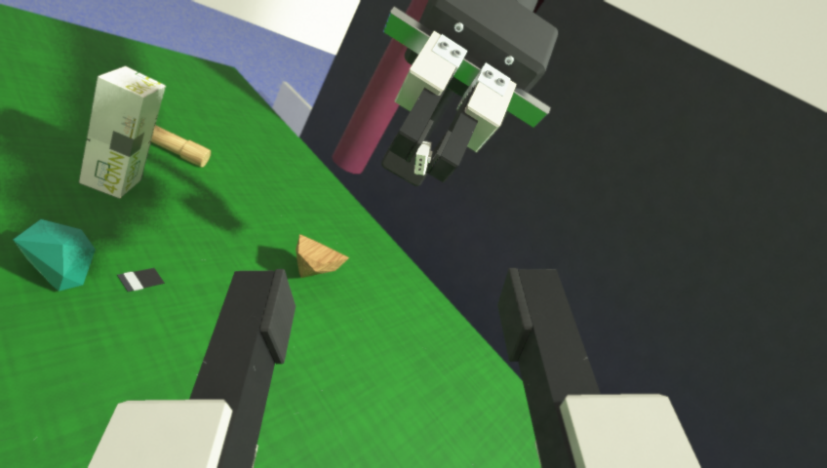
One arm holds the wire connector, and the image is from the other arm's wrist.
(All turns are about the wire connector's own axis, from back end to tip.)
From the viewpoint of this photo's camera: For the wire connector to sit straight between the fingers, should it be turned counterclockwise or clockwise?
Clockwise
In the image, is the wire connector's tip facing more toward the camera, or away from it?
Toward
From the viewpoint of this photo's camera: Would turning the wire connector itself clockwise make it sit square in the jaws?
Yes
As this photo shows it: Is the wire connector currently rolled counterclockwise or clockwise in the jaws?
Counterclockwise
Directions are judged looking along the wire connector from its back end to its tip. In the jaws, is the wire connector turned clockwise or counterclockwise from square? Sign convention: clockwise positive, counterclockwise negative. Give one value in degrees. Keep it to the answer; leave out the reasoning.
23.2
